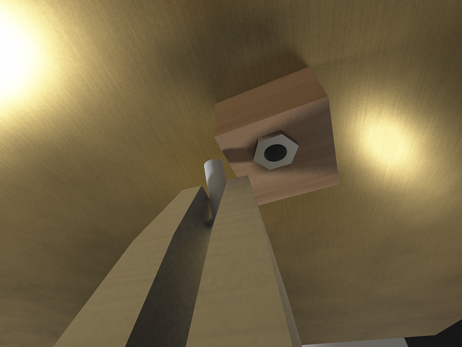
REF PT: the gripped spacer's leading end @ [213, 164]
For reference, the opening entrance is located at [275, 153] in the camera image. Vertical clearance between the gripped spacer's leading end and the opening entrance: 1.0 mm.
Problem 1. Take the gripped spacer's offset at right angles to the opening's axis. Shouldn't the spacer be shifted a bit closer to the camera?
Yes

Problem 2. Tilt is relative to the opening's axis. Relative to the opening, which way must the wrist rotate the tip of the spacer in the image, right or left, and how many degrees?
Right, 7.8 degrees

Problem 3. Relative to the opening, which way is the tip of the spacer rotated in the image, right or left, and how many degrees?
Left, 7.8 degrees

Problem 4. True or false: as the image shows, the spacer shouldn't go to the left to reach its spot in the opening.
True
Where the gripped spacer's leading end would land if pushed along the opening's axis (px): [213, 162]
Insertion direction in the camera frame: [-0.02, -0.71, 0.70]

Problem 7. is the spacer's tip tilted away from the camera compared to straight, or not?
no

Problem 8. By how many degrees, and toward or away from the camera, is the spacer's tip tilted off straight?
14.6 degrees, toward the camera.
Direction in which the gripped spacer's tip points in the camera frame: [-0.19, -0.84, 0.51]
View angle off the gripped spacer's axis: 56.7°
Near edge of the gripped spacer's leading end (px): [212, 159]
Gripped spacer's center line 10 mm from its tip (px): [218, 191]
